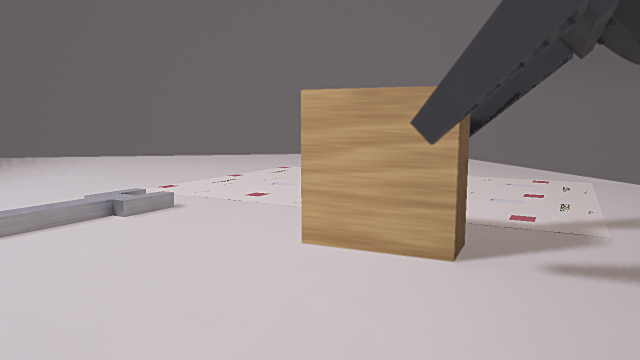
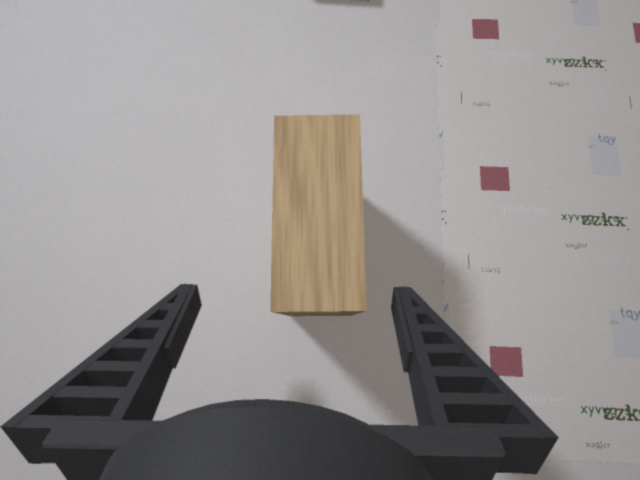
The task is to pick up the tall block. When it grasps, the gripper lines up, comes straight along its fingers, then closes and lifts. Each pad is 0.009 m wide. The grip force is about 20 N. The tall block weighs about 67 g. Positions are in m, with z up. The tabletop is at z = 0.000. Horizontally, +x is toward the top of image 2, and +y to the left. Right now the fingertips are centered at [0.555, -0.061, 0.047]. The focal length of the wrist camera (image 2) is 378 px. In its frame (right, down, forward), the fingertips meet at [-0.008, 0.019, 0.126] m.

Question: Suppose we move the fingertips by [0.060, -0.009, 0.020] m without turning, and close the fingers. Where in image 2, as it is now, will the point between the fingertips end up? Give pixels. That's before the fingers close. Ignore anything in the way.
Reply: [321, 99]

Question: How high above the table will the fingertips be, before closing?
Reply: 0.067 m

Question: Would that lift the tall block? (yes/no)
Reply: no
